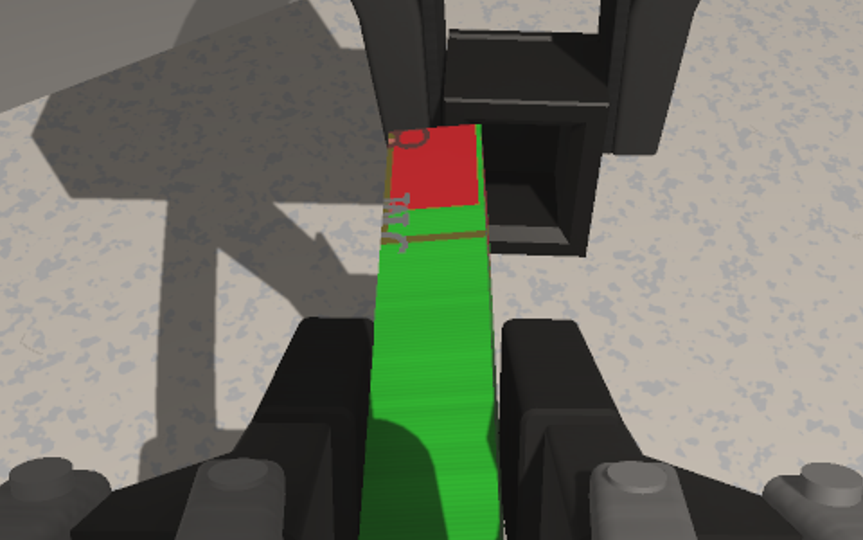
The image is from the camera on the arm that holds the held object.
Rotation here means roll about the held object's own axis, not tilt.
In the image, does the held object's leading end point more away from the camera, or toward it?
Away
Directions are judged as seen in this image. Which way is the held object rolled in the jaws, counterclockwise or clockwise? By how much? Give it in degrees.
6° counterclockwise
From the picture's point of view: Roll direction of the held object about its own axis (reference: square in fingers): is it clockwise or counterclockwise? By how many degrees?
6° counterclockwise
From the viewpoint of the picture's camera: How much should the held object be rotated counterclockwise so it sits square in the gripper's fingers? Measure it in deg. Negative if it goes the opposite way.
-6
